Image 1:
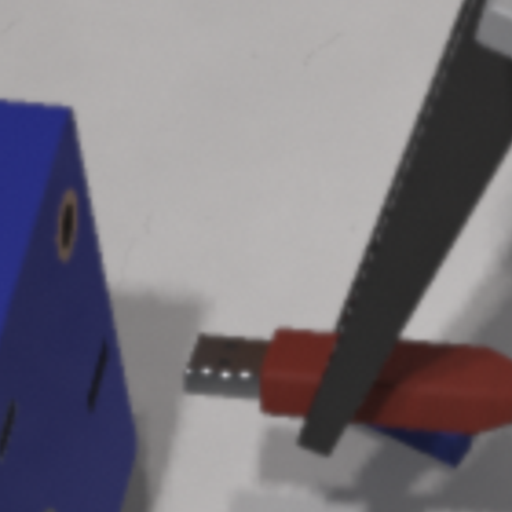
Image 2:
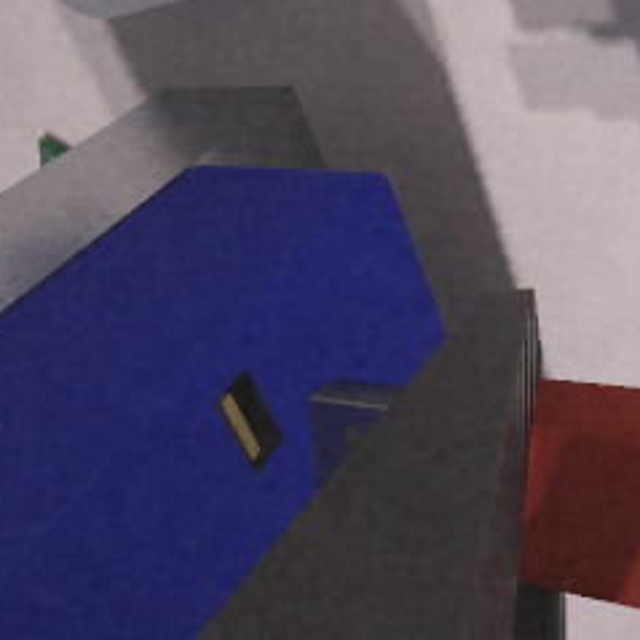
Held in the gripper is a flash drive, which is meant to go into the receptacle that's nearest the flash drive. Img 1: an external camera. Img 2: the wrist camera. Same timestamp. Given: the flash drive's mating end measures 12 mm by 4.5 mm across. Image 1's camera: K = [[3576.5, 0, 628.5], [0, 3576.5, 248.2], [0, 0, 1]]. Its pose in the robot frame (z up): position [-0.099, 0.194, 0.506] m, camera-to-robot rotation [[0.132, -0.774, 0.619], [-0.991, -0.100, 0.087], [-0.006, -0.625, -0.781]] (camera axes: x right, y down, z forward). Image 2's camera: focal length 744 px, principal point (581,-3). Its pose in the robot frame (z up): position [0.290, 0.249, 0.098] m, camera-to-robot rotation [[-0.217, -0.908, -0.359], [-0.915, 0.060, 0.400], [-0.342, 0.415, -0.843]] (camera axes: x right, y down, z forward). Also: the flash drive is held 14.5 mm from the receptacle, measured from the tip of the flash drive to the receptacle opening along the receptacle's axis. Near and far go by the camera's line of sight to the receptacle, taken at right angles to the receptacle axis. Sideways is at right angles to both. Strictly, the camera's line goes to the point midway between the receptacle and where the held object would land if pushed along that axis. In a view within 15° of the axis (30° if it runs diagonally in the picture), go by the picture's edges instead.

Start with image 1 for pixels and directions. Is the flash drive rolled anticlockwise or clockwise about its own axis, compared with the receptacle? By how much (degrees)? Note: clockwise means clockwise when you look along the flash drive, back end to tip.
24° clockwise
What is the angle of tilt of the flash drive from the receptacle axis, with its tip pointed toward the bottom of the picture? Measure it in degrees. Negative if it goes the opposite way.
1
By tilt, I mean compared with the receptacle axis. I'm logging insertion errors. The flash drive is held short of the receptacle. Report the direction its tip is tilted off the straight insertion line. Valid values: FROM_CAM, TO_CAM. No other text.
TO_CAM
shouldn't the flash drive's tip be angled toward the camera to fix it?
no
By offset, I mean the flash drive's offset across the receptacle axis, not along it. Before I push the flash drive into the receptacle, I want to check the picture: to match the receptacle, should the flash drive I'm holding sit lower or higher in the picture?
lower
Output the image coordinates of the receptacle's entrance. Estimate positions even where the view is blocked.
(98,376)
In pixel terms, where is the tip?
(191,363)
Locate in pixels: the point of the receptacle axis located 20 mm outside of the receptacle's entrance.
(223,390)
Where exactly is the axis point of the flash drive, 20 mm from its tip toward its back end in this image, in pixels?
(318,375)
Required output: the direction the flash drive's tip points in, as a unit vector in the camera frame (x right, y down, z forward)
[-1.00, -0.09, 0.04]
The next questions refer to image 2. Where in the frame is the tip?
(327,443)
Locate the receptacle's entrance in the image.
(252,421)
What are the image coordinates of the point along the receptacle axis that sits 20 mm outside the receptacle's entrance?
(388,452)
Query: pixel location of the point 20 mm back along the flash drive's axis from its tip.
(488,468)
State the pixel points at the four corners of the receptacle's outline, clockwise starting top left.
(247,366), (285,439), (256,477), (215,402)
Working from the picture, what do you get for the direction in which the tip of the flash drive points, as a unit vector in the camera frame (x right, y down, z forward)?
[-0.92, 0.11, 0.38]
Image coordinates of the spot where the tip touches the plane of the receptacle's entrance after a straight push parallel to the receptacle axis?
(229,420)
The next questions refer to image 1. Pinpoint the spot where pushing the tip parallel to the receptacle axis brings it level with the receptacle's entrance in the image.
(100,353)
